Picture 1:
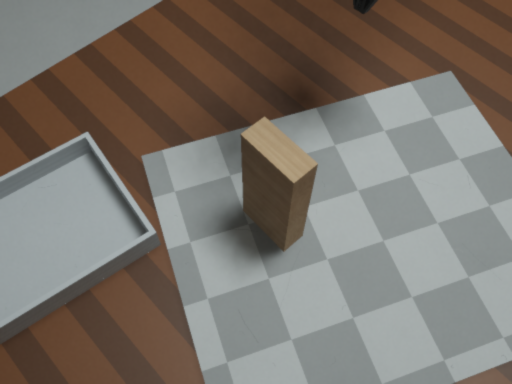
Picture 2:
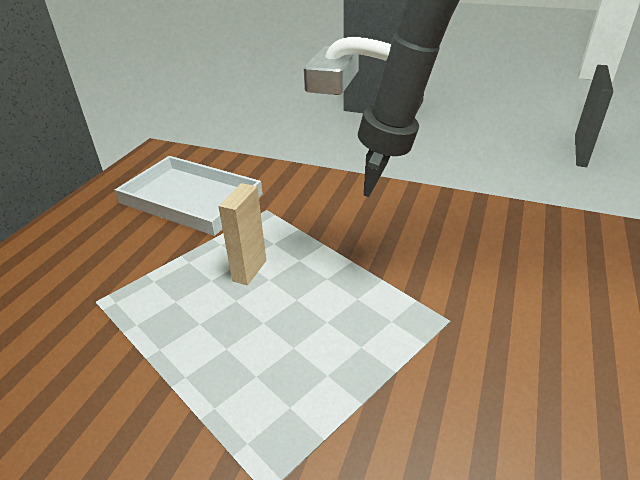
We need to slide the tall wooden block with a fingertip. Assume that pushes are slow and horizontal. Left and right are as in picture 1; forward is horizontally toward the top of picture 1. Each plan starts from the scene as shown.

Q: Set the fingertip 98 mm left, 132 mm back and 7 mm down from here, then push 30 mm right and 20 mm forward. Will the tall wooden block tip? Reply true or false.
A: true

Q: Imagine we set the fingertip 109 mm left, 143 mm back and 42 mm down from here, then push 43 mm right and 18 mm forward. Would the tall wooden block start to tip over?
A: Yes.

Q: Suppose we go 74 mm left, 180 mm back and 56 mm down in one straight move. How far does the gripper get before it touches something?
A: About 137 mm
